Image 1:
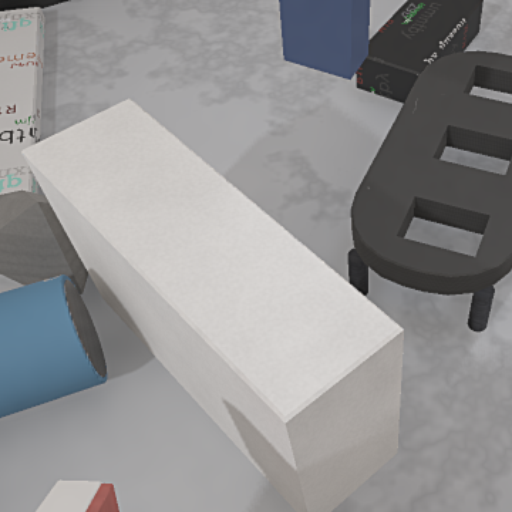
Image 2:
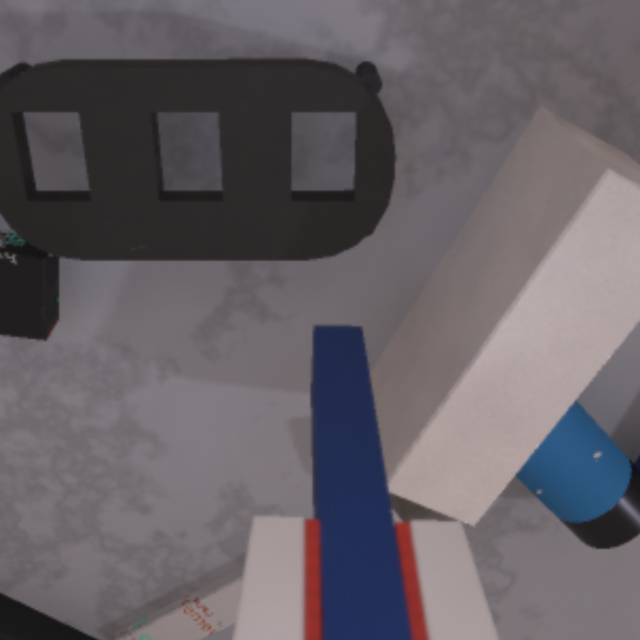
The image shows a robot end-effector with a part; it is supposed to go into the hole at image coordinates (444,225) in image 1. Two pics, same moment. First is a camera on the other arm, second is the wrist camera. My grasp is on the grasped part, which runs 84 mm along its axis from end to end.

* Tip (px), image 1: (326, 57)
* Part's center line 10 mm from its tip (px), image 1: (325, 9)
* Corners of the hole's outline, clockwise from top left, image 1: (414, 196), (490, 215), (475, 256), (396, 235)
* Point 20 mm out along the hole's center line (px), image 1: (451, 159)
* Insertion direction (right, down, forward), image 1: [-0.01, 0.56, 0.83]
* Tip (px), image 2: (335, 359)
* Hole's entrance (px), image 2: (323, 157)
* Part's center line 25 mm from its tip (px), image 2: (341, 431)
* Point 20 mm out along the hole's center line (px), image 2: (325, 187)
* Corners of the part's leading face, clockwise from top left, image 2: (313, 324), (362, 325), (357, 392), (310, 391)
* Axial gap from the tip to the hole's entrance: 39 mm
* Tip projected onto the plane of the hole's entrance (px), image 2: (330, 272)
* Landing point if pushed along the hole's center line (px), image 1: (336, 203)

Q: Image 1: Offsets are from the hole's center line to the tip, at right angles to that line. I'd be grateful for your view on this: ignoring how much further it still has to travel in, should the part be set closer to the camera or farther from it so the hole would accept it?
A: closer

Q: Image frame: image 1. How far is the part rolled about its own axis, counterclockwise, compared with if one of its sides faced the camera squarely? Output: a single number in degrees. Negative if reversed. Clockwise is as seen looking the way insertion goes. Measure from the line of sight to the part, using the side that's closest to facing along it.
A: -25

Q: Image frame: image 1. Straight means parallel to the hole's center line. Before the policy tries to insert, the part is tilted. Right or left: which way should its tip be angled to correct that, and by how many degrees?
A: Right, 3 degrees

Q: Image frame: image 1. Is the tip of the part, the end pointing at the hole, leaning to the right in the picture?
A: No
